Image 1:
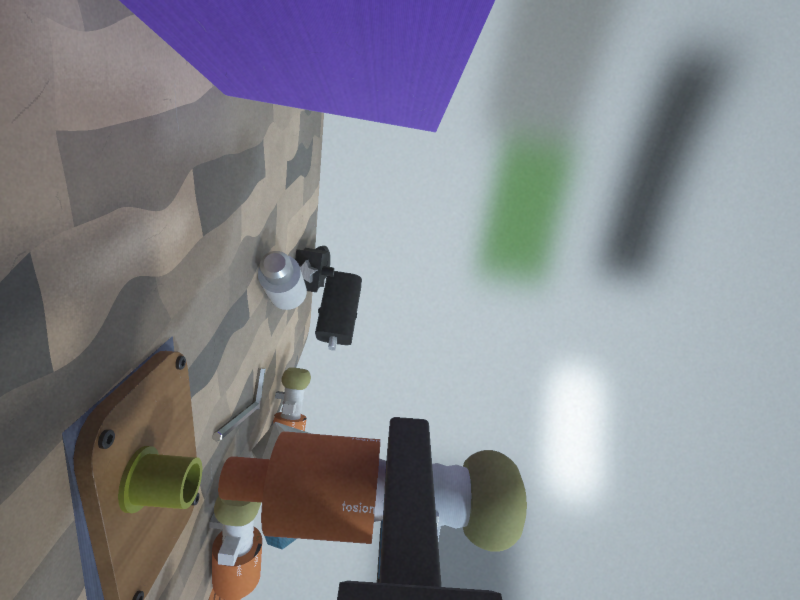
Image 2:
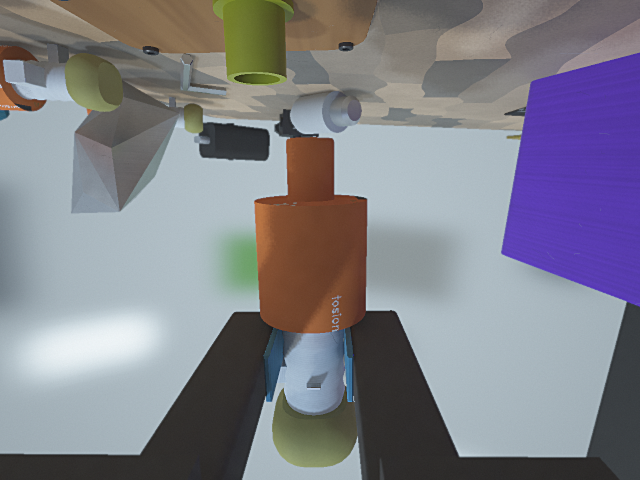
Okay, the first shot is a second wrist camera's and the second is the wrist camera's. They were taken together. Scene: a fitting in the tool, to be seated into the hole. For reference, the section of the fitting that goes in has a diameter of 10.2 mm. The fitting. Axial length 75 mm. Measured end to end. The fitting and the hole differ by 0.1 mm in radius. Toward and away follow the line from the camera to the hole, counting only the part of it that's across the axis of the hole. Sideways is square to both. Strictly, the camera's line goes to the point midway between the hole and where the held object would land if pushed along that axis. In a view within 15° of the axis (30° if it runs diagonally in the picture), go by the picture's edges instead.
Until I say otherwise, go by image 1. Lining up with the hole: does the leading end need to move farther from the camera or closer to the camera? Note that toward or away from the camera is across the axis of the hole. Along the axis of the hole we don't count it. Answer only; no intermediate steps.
Farther
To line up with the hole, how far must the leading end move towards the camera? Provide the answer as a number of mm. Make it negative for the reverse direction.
-15.3
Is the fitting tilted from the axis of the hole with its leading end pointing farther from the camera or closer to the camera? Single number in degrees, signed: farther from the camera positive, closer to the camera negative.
0
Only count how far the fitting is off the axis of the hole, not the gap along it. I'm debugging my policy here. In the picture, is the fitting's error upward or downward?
Upward
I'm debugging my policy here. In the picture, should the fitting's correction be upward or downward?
Downward
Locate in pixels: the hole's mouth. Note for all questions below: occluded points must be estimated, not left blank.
[191, 482]
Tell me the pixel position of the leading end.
[225, 477]
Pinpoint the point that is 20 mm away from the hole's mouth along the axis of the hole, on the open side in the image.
[262, 488]
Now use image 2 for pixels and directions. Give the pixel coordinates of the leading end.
[310, 138]
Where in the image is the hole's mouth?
[257, 79]
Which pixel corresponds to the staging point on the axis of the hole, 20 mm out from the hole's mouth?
[261, 168]
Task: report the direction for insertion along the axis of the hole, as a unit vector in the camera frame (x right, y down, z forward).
[-0.01, -0.98, -0.21]
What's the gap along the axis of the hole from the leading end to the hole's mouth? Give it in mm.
13.9 mm
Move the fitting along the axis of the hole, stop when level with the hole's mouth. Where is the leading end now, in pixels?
[308, 67]
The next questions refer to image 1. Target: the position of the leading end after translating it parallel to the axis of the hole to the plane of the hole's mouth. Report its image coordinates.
[170, 473]
